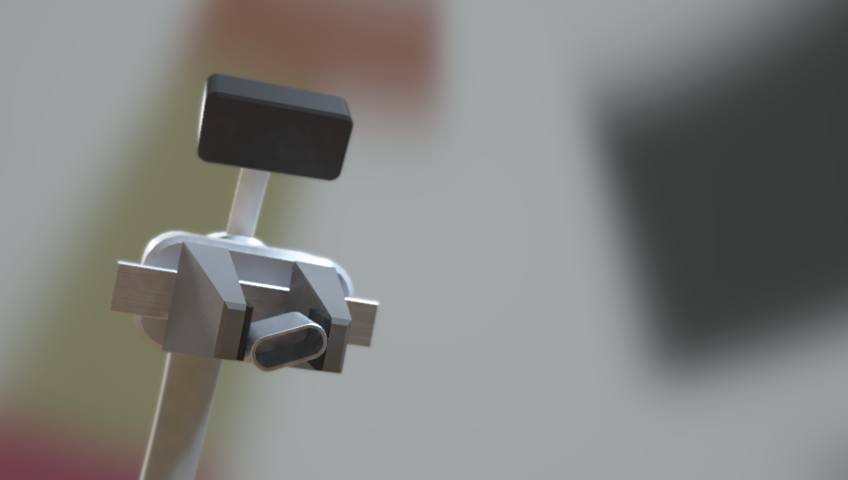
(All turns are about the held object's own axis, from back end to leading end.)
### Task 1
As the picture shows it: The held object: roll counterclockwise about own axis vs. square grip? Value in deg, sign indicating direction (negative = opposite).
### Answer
24
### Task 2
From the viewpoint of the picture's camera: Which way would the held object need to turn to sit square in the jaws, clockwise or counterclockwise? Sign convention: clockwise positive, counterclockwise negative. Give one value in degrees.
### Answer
24
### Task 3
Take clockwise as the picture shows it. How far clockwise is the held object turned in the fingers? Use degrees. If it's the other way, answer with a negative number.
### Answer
-24
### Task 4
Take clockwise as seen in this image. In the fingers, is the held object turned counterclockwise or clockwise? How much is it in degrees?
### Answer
24° counterclockwise
